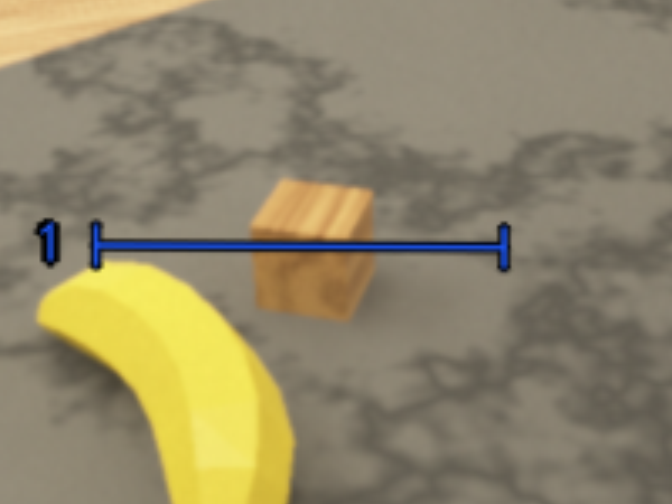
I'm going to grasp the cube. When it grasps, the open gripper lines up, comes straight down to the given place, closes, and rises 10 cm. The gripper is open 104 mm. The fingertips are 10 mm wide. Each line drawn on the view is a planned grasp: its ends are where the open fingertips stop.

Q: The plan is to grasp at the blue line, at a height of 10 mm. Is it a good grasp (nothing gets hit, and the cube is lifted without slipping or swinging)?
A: Yes
